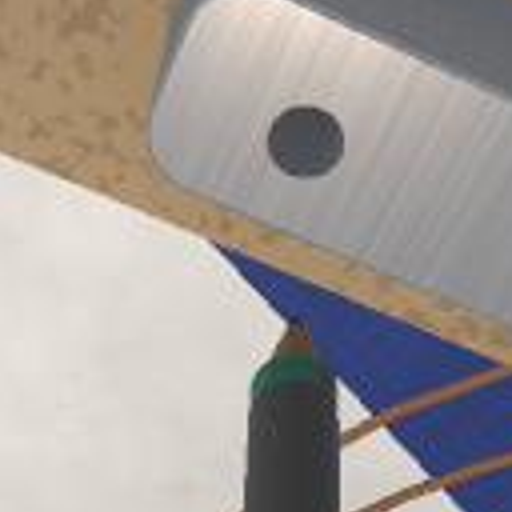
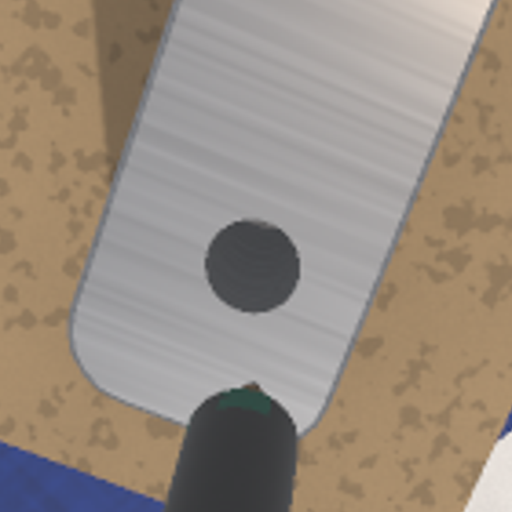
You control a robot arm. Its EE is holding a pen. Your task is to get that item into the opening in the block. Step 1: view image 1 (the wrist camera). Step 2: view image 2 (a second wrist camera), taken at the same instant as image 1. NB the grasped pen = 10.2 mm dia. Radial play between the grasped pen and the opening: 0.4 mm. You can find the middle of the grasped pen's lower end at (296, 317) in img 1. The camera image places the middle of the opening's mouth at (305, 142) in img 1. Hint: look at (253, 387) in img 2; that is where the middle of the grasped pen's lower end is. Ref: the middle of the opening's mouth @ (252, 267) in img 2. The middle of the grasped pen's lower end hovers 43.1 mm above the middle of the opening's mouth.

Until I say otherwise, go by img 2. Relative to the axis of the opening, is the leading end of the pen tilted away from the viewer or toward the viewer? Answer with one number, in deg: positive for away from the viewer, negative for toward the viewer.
1
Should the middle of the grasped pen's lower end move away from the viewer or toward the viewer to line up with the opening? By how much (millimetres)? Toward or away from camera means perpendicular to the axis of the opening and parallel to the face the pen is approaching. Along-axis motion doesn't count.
1 mm away
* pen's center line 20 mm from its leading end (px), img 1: (294, 409)
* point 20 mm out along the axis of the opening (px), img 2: (240, 318)
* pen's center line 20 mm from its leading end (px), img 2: (239, 456)
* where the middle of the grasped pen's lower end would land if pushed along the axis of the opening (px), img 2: (276, 264)
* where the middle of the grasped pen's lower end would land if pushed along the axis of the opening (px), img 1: (306, 161)
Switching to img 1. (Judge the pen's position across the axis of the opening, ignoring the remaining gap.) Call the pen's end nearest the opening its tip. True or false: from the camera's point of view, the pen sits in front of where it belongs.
False
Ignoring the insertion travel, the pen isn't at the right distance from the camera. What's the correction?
Bring it closer to the camera.
